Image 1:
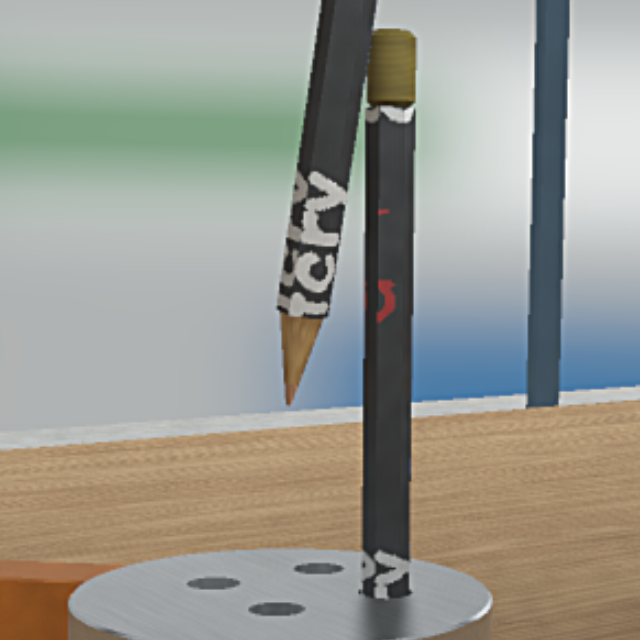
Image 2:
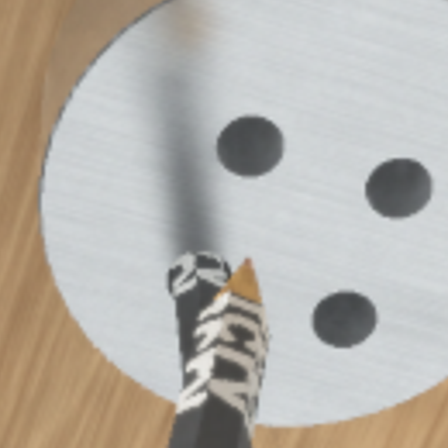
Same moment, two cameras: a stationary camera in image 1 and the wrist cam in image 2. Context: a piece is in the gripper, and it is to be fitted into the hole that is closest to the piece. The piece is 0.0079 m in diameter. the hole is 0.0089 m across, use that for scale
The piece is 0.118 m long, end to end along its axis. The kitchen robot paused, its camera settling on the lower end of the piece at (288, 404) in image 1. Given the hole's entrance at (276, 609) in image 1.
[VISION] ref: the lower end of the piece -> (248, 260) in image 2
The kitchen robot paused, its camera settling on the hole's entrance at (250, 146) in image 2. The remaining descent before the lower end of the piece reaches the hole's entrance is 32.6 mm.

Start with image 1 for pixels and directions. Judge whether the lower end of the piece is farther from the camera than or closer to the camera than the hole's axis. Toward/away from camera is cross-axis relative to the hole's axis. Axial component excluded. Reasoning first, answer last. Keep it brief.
Image 1: leading end at (288, 404), hole at (276, 609)
Image 2: leading end at (248, 260), hole at (250, 146)
Let g be the gap along the axis, d the offset away from image 1's camera, and s the offset to the right in image 1
s ≈ 1.8 mm
In image 1 it looks 30.9 mm out along the axis: 0.97 g + 0.25 d = 30.9
In image 2 it looks 12.6 mm out along the axis: 0.43 g + 0.79 d + 0.44 s = 12.6
Solving: g = 32.6 mm, d = -2.8 mm
Answer: Closer
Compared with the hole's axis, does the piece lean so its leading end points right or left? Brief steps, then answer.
Leading end at (288, 404)
50 mm back along its center line: (338, 71)
If it were straight, that would be at (288, 67)
The difference has a component of 49.1 px right
At about 6.89 px/mm, that's 49.1 / 6.89 = 7.1 mm
Its back end leans asin(7.1 / 50) = 8° that way, so its leading end points left
Answer: Left
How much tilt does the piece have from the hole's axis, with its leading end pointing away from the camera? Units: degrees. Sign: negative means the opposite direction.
+7
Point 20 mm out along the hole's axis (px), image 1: (276, 483)
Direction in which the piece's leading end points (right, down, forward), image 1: [-0.17, 0.95, 0.25]
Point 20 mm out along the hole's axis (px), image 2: (265, 216)
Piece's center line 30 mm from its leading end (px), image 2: (218, 403)
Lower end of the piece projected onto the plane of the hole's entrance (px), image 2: (227, 141)
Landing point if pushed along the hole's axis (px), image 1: (287, 613)
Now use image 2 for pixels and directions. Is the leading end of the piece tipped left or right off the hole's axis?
Right
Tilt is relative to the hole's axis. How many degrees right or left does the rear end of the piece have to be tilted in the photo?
10° right.
